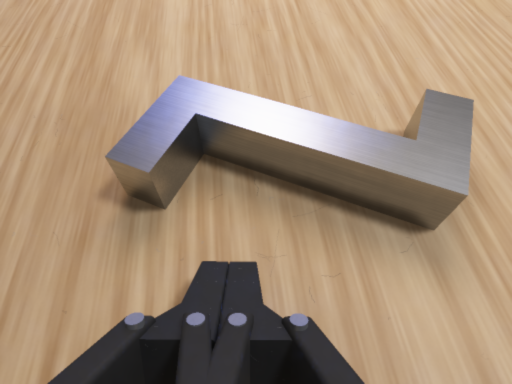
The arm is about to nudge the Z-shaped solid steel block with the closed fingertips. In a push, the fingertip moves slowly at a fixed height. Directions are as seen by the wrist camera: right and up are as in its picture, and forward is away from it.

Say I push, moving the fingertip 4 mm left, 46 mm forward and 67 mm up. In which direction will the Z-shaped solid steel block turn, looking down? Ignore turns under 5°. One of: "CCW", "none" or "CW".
CW
